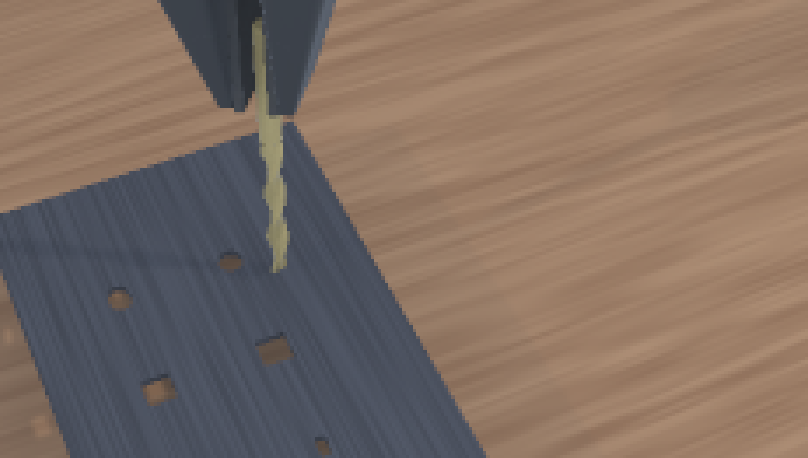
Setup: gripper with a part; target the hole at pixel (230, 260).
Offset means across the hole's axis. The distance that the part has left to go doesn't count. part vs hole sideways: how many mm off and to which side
8.4 mm, right

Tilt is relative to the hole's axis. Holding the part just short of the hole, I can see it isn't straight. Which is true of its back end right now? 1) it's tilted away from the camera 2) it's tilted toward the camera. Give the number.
1

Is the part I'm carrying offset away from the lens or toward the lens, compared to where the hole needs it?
It's offset toward the lens.
